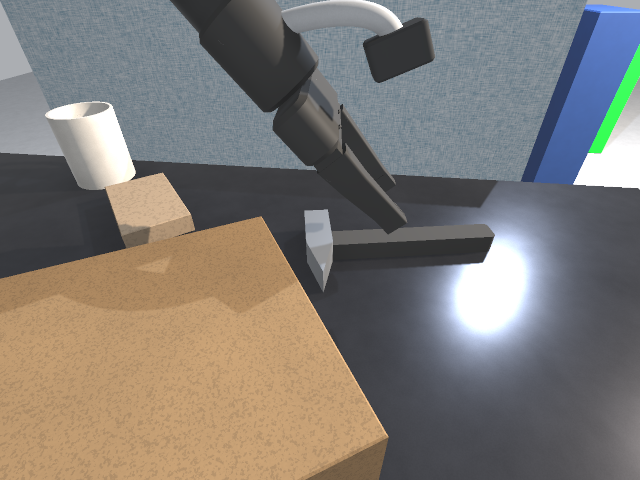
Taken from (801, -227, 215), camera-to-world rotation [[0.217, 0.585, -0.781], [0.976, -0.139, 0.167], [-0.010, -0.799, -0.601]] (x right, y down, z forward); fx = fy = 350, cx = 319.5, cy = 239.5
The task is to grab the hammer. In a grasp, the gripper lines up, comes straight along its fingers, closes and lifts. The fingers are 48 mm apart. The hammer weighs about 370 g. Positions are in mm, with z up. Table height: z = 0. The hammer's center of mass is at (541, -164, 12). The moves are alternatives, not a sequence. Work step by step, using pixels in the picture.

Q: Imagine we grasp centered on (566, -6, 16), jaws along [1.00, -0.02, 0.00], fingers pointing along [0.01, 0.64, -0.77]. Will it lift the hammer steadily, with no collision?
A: Open fingertips: (478, 217) and (506, 245)
Their height above the table: 16 mm
Way in: clear.
The fingers overlap it by 10 mm from their tips.
Width at the pads: 22 mm
Once gripped, the pads press on it about 5° from head-on.
Weight: about 370 g
Center of mass: (327, 241)
That's more twist than the pads can resist.
Answer: No.

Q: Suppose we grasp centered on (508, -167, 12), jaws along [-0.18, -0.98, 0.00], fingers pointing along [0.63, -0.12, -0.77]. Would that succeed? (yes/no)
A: Open fingertips: (293, 223) and (340, 222)
Their height above the table: 12 mm
Way in: clear.
The fingers overlap it by 13 mm from their tips.
Width at the pads: 23 mm
Once gripped, the pads press on it head-on.
Weight: about 370 g
Center of mass: (327, 241)
The pads can hold that.
Answer: yes

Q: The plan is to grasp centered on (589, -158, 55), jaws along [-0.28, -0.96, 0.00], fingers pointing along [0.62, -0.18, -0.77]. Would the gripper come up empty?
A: Open fingertips: (318, 231) and (380, 233)
Their height above the table: 55 mm
Way in: clear.
Between the pads: nothing. They close 40 mm to the side of it.
Answer: Yes

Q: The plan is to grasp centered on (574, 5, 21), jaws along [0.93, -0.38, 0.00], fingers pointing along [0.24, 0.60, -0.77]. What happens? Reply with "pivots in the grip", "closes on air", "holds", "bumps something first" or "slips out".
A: Open fingertips: (515, 245) and (502, 216)
Their height above the table: 21 mm
Way in: clear.
Between the pads: nothing. They close 3 mm to the side of it.
Answer: closes on air

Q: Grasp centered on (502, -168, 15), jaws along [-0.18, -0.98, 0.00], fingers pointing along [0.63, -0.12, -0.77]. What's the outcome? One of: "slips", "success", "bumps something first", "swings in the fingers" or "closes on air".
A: Open fingertips: (292, 218) and (338, 216)
Their height above the table: 15 mm
Way in: clear.
The fingers overlap it by 7 mm from their tips.
Width at the pads: 23 mm
Once gripped, the pads press on it head-on.
Weight: about 370 g
Center of mass: (327, 241)
The pads can hold that.
Answer: success
